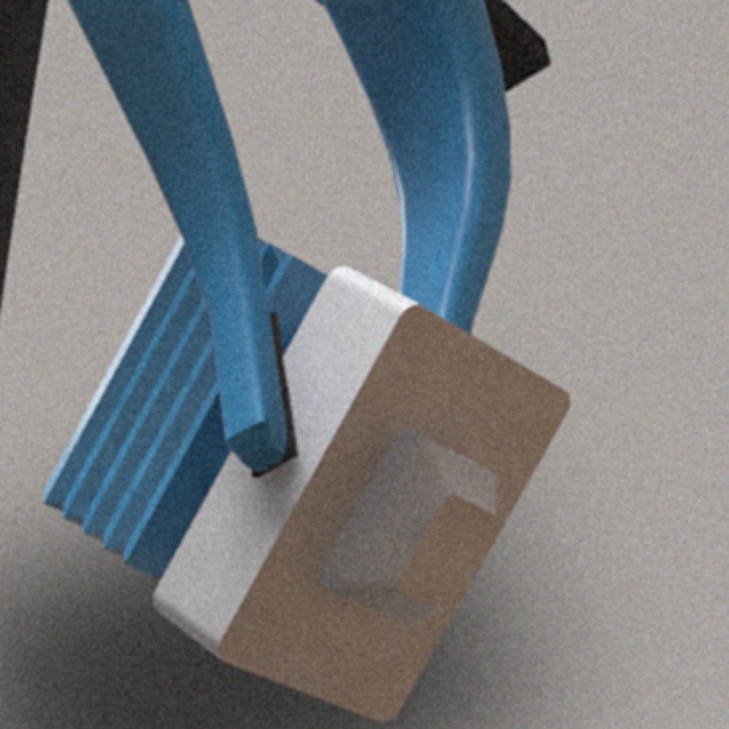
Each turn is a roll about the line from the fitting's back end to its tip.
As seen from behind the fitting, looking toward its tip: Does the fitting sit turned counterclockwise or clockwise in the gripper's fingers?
Clockwise
